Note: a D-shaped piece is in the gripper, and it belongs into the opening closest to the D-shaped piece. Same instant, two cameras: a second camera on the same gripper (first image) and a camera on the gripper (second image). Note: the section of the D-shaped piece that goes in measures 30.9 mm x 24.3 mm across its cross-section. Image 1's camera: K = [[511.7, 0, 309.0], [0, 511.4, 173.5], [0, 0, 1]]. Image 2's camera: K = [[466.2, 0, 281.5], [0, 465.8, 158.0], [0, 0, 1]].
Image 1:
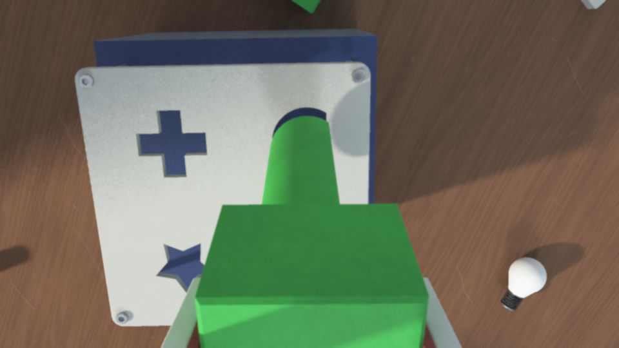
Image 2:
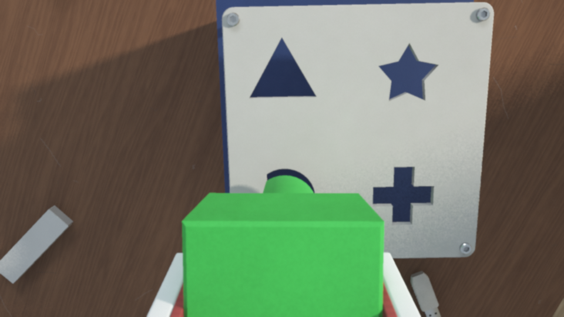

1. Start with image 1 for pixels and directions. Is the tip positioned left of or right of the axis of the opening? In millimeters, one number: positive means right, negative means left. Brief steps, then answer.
Tip at [307, 150], opening at [306, 141]
Gap along the axis ≈ 14.3 mm
Pushed straight in, it lands at [307, 142]
Its miss has a component of 0.1 px right
Scale that way ≈ 2.24 px/mm
Offset = 0.1 / 2.24 = 0.0 mm
Answer: 0.0

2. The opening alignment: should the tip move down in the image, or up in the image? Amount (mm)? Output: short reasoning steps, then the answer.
Tip at [307, 150], opening at [306, 141]
Gap along the axis ≈ 14.3 mm
Pushed straight in, it lands at [307, 142]
Its miss has a component of 0.3 px down in the image
Scale that way ≈ 2.18 px/mm
Offset = 0.3 / 2.18 = 0.1 mm
Answer: Up, 0.1 mm

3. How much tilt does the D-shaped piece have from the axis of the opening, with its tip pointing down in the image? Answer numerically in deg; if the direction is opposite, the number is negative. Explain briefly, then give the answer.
Tip at [307, 150]
50 mm back along its center line: [308, 208]
If it were straight, that would be at [307, 190]
The difference has a component of 18.6 px down in the image
At about 2.86 px/mm, that's 18.6 / 2.86 = 6.5 mm
Its rear end leans asin(6.5 / 50) = 7° that way, so its tip points up in the image
Answer: -7
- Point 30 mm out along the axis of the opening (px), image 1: [306, 160]
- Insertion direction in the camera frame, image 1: [0.00, -0.30, 0.95]
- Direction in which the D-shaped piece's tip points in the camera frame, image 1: [-0.01, -0.43, 0.90]
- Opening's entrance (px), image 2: [284, 198]
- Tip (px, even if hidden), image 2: [284, 207]
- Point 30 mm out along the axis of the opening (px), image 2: [285, 219]
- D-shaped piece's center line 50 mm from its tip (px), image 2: [284, 233]
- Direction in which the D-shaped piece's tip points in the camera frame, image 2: [0.01, -0.09, 1.00]
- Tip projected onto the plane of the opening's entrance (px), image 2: [284, 198]

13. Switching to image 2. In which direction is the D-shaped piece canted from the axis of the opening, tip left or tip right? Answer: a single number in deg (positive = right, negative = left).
0

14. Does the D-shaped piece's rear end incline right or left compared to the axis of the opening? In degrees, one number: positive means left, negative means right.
0
